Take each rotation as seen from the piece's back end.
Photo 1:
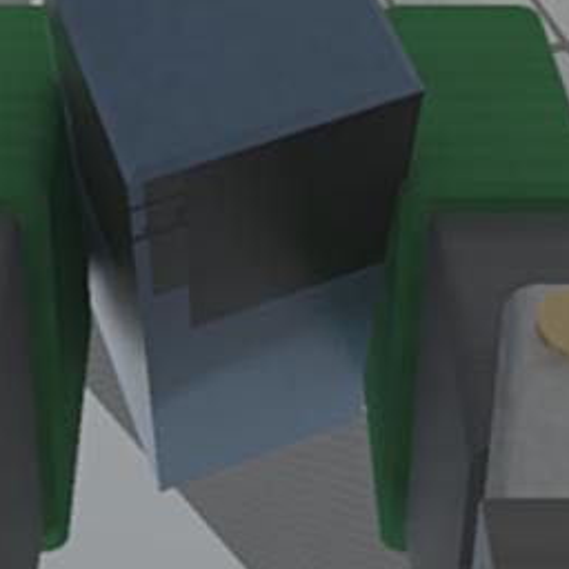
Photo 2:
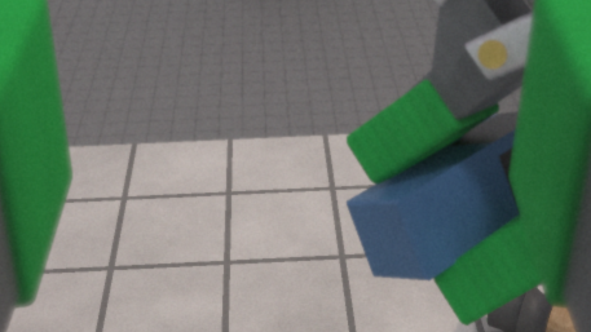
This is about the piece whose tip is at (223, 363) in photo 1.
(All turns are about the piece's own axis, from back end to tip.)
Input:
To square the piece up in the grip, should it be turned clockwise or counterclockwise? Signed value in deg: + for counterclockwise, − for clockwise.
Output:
-21
